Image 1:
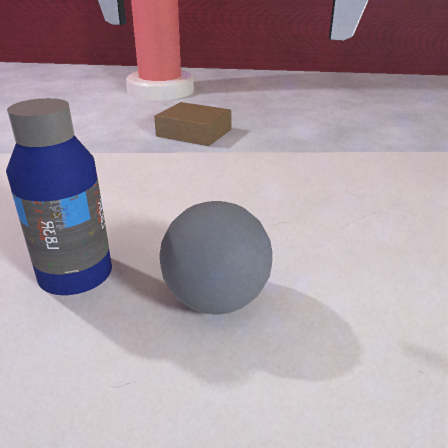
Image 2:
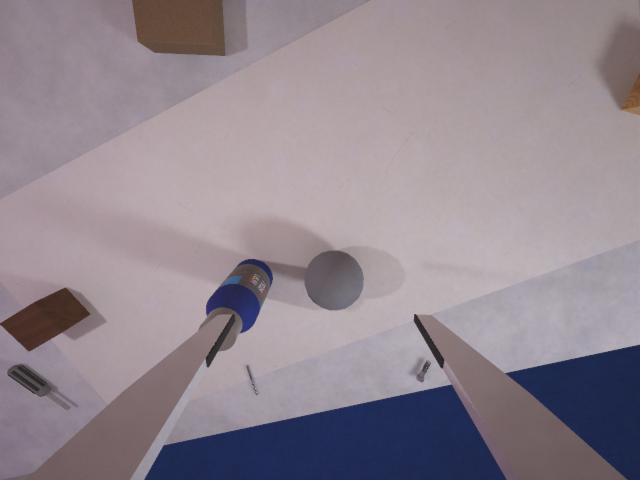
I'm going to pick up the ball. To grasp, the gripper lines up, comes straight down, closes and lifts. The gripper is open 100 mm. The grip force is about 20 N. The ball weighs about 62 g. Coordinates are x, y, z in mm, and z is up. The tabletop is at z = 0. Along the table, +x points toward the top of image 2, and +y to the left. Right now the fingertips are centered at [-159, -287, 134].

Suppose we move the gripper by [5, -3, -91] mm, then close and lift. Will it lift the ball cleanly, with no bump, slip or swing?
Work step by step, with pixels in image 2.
Open fingertips: [271, 254] and [382, 254]
Their height above the table: 43 mm
Way in: clear.
Between the pads: nothing. They close 4 mm to the side of it.
Answer: No.
